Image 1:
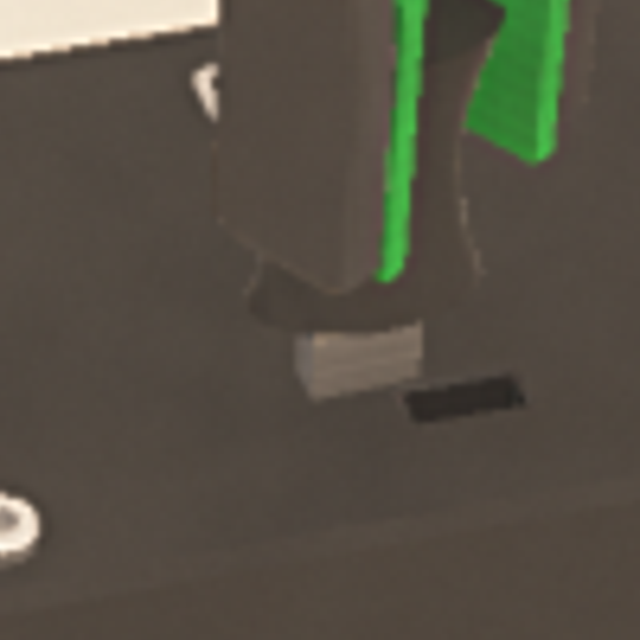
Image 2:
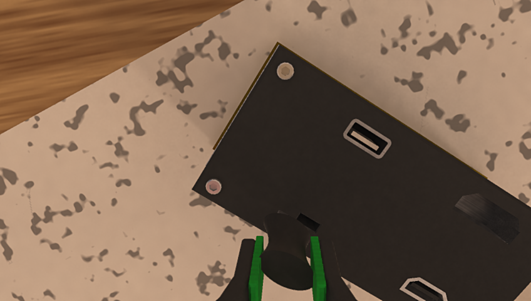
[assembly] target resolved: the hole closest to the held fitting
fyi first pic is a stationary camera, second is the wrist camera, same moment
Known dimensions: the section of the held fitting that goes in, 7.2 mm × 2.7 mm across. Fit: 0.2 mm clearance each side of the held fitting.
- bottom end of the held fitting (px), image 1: (357, 376)
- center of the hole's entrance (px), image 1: (463, 394)
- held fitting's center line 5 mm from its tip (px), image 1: (361, 318)
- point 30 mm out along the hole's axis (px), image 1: (497, 25)
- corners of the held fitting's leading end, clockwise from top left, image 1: (295, 373), (403, 351), (418, 379), (310, 401)
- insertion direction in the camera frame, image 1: [0.03, 0.78, 0.63]
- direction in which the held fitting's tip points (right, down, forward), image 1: [0.03, 0.76, 0.65]
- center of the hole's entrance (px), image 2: (308, 222)
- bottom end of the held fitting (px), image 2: (286, 218)
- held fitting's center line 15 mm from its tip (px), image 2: (287, 242)
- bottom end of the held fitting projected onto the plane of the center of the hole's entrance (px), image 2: (286, 213)
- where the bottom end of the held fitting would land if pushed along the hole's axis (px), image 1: (353, 424)
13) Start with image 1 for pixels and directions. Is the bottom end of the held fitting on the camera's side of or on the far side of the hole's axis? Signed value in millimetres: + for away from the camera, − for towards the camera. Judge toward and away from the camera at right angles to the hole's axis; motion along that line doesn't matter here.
-3.7
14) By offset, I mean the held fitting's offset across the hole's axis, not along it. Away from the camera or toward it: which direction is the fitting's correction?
Away from the camera.
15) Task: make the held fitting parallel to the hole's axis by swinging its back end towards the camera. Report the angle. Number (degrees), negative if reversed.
-1.7
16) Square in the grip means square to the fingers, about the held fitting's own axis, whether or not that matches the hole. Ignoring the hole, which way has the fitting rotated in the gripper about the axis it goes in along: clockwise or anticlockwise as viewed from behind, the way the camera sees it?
clockwise
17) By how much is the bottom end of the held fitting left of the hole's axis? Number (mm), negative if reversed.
6.8
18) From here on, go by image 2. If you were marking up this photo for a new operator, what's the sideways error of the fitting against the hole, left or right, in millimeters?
Left, 6.5 mm
